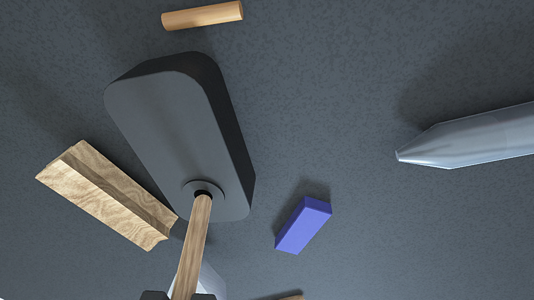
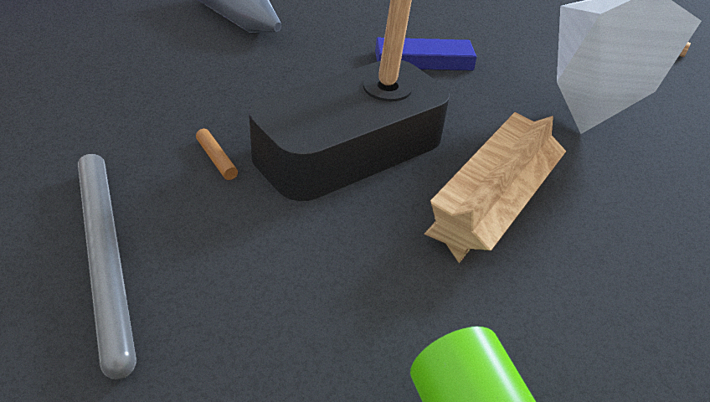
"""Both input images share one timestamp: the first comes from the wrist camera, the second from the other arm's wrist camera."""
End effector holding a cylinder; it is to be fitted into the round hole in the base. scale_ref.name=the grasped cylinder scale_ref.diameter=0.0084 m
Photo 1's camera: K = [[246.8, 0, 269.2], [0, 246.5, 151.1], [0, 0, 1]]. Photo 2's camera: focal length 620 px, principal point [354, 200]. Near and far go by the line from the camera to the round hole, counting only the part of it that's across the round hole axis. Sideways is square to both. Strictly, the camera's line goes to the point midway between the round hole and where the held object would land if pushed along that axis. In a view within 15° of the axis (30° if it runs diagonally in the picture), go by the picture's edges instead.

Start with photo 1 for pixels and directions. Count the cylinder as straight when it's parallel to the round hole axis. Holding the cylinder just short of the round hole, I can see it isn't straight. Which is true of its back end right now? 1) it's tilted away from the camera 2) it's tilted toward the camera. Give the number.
1
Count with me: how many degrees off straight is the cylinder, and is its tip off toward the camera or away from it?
3.7 degrees, toward the camera.
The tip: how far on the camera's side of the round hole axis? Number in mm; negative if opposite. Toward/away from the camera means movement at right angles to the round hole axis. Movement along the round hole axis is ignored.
0.5
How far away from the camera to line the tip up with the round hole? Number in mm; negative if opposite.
0.5
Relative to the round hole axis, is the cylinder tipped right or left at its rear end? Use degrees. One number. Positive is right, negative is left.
7.3
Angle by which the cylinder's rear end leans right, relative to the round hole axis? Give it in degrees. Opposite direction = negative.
7.3
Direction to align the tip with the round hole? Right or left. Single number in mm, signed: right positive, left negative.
-0.5
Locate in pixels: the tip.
[204, 196]
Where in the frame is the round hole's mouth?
[203, 196]
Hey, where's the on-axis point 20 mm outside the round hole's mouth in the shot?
[190, 230]
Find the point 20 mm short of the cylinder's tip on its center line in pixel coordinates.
[196, 233]
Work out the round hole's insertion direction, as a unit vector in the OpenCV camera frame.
[0.08, -0.61, 0.79]
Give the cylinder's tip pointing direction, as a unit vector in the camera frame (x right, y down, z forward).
[-0.02, -0.69, 0.72]
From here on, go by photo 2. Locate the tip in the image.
[386, 84]
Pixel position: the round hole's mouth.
[387, 85]
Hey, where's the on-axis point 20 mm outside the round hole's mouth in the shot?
[392, 43]
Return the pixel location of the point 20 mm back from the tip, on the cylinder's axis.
[394, 40]
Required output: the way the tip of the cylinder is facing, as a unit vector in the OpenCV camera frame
[-0.13, 0.81, 0.57]
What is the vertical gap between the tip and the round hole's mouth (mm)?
0.3
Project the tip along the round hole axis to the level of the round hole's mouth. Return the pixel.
[386, 84]
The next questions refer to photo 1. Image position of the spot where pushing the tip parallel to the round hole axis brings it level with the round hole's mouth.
[204, 195]
